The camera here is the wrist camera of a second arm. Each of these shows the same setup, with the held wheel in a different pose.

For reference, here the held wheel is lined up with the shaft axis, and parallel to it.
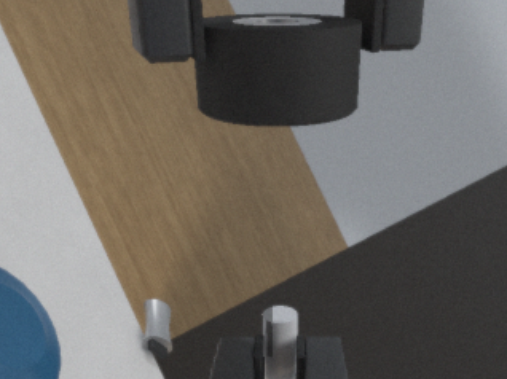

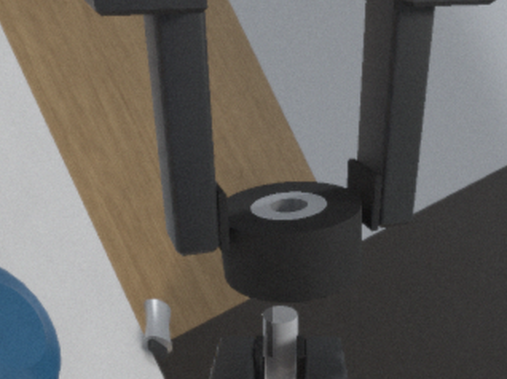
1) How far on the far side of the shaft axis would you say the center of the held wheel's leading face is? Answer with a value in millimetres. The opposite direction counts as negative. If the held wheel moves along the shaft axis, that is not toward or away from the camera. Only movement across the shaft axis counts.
1.2

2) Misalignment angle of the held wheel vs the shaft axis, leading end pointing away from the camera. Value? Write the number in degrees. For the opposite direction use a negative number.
0

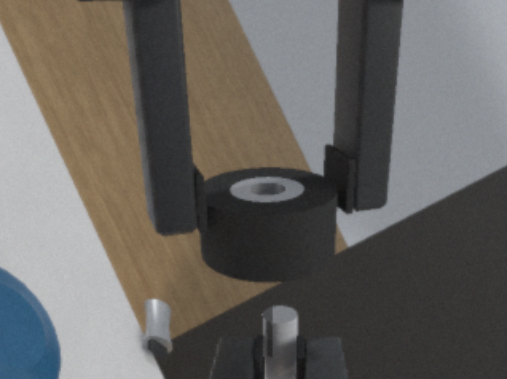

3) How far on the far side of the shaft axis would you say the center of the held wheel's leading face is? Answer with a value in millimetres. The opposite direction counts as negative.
8.6

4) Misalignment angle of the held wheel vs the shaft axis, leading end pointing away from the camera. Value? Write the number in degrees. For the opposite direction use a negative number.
0

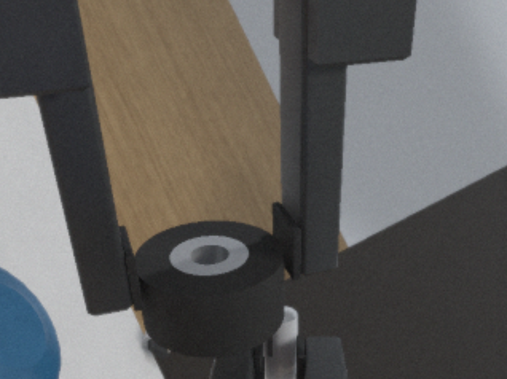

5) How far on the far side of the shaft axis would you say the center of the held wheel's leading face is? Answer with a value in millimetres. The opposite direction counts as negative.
-6.0

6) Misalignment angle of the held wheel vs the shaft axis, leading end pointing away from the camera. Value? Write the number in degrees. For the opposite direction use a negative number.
5
